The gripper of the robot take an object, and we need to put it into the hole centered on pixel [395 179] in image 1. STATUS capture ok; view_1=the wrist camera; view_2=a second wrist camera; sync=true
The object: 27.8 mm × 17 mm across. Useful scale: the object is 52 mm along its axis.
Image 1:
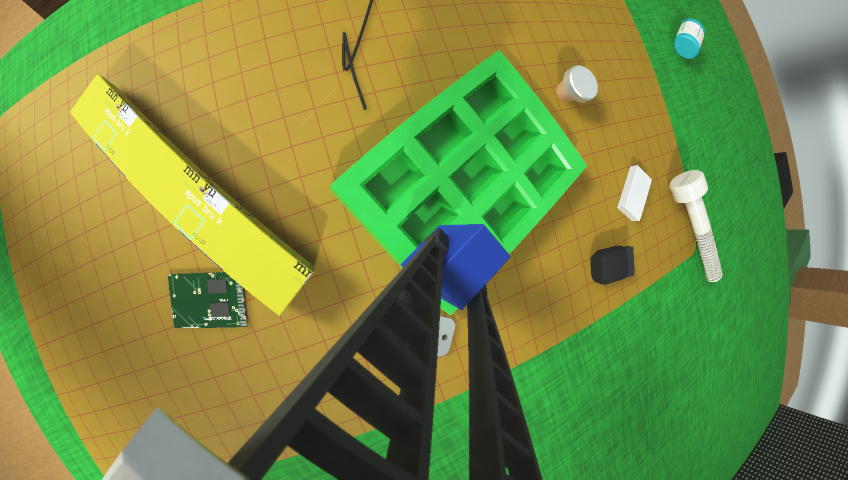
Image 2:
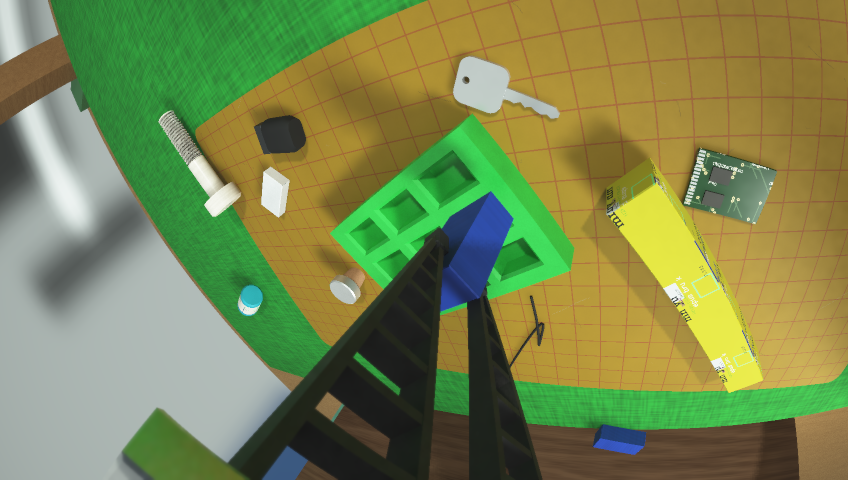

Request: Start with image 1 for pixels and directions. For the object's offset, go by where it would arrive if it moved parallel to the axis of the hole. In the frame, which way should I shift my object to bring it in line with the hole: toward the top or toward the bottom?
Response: top
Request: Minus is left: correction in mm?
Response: -13.9 mm
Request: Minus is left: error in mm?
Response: 13.9 mm
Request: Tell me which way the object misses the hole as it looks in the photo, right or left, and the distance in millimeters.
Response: Right, 13.9 millimeters
